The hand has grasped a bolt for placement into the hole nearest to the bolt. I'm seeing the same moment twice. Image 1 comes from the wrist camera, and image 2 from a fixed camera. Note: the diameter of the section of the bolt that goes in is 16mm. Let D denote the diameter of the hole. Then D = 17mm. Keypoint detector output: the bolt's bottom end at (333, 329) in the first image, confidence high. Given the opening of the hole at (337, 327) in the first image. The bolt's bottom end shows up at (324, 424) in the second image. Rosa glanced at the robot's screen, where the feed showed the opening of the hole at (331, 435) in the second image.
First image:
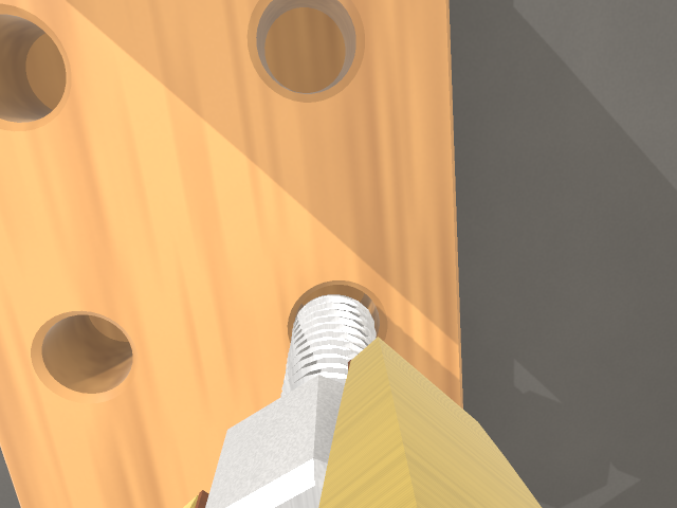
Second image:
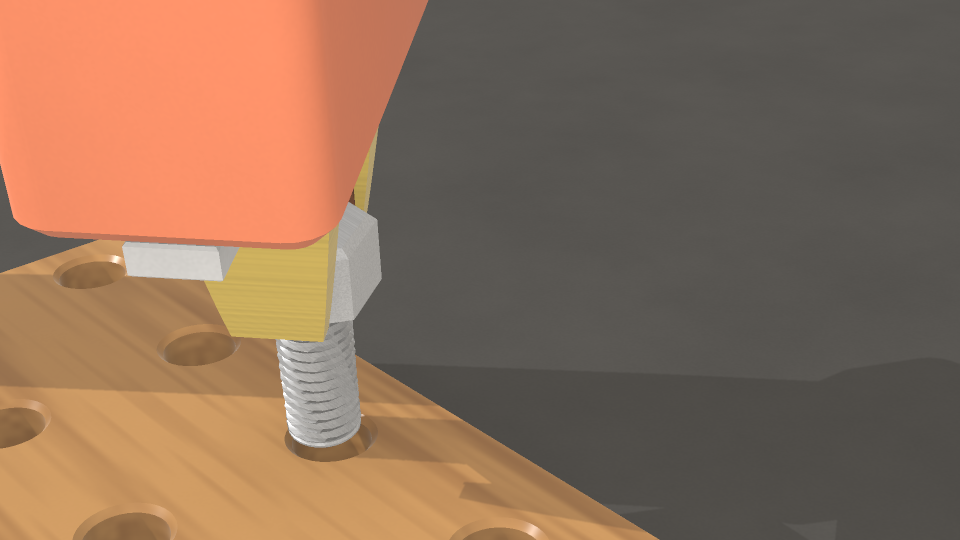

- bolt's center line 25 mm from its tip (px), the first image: (331, 415)
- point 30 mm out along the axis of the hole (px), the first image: (351, 415)
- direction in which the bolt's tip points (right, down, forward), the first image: [-0.01, -0.38, 0.92]
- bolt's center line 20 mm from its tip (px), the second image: (316, 349)
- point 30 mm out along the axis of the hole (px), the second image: (320, 310)
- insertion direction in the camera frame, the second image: [0.02, 0.89, 0.46]
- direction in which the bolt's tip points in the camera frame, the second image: [0.02, 0.82, 0.57]
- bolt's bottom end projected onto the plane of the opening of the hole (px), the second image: (325, 434)
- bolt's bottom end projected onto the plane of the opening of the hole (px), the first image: (333, 323)
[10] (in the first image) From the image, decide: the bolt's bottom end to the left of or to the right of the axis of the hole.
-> left
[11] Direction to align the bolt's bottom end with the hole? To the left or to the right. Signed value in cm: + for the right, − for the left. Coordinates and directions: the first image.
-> 0.1
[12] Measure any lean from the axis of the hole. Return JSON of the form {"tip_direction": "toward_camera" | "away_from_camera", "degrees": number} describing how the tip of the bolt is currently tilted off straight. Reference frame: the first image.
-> {"tip_direction": "toward_camera", "degrees": 5}
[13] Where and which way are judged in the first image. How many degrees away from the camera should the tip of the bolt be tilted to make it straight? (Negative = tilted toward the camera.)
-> 5°
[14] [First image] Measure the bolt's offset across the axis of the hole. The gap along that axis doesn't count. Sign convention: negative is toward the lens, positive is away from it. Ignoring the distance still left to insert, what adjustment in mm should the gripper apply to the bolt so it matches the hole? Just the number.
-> 1
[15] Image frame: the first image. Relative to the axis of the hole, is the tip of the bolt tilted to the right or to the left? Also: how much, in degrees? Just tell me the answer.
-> right, 5°
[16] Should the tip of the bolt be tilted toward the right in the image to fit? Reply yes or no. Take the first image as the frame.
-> no
